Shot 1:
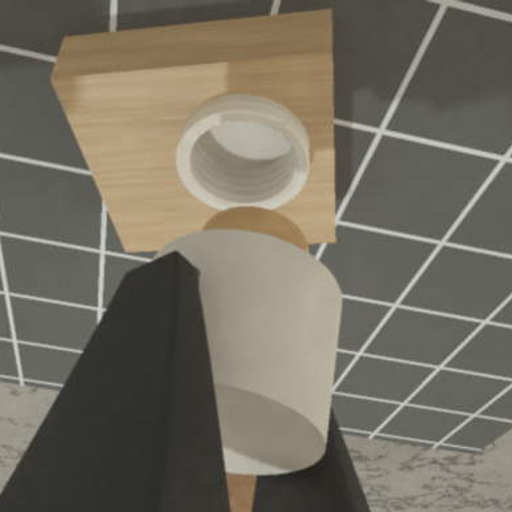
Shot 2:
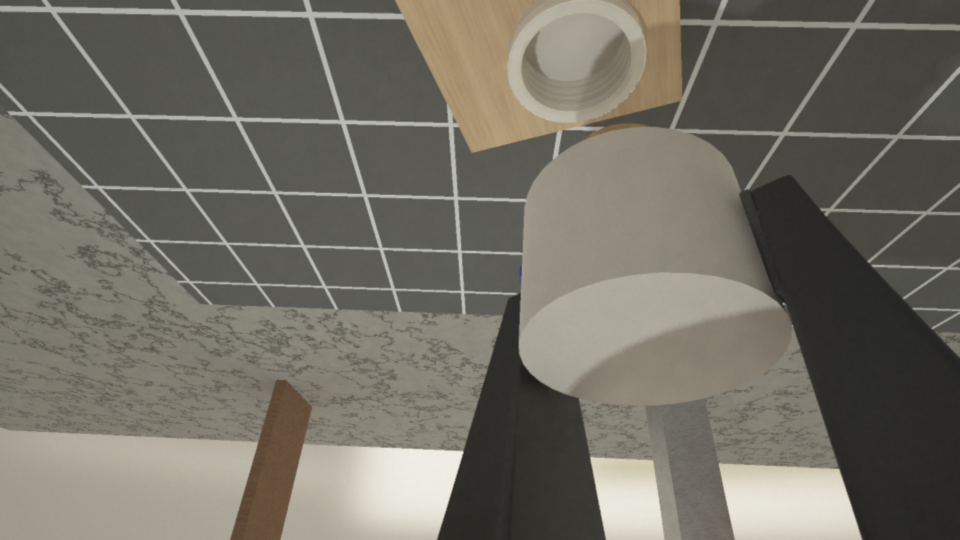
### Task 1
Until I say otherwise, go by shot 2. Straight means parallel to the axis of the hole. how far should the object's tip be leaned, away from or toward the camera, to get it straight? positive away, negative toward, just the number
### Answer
-6°

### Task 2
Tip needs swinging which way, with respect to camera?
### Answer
Toward the camera.

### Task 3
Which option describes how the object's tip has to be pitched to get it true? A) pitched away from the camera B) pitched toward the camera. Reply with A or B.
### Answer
B

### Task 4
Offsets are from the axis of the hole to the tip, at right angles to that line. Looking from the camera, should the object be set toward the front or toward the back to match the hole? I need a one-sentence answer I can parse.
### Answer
It should be set toward the front.

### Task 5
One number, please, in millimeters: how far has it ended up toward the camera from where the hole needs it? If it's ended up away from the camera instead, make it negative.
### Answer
-5.1 mm

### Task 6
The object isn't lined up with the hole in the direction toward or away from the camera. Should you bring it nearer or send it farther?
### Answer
Nearer

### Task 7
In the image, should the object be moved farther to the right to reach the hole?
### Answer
No
